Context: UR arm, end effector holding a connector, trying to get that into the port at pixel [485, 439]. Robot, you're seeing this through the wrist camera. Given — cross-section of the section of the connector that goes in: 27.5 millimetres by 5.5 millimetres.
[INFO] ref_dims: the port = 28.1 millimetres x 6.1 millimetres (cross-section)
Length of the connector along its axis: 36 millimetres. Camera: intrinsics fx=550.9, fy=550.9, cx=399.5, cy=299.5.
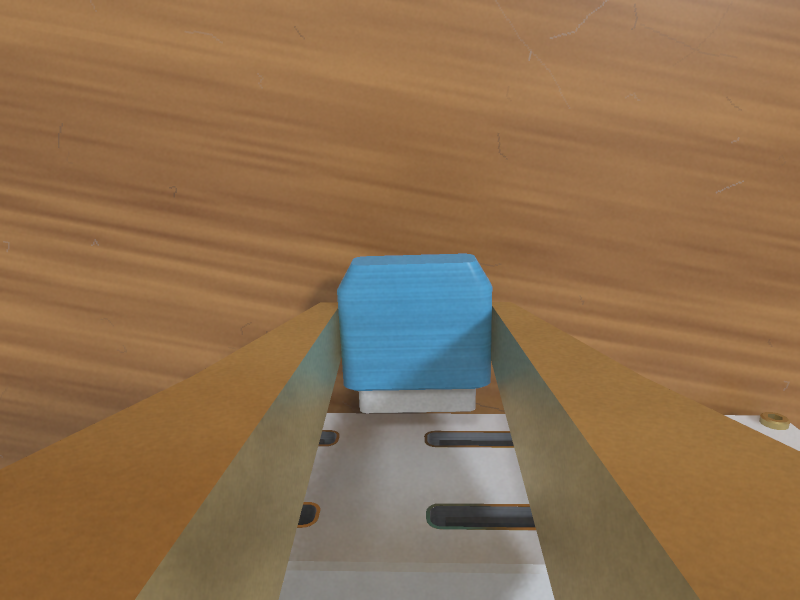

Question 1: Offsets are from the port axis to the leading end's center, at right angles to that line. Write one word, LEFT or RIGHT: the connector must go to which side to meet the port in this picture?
RIGHT
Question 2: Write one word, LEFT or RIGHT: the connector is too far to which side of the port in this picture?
LEFT
